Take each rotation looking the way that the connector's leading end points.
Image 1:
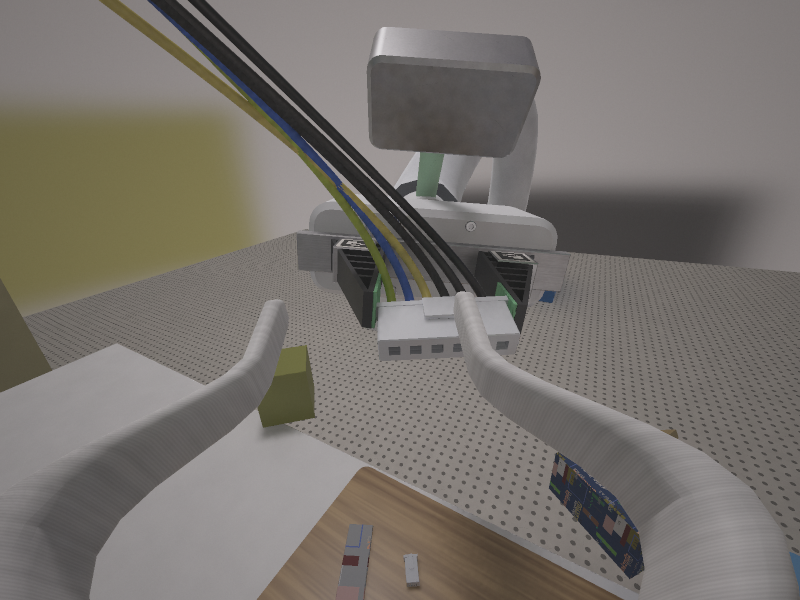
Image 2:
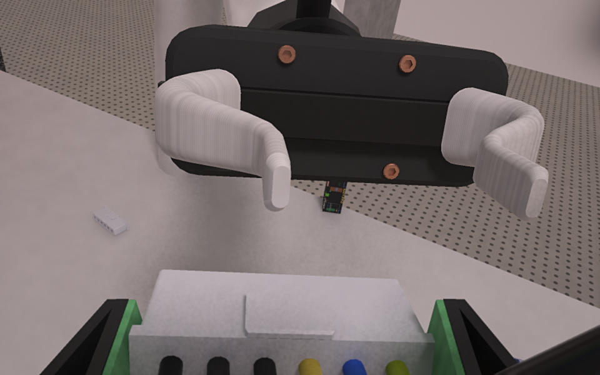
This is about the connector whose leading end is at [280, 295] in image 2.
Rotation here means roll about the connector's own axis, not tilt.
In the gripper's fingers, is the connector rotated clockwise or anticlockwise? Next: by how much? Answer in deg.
6 deg clockwise

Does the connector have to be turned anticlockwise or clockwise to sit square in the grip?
anticlockwise

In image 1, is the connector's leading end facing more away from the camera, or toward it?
toward
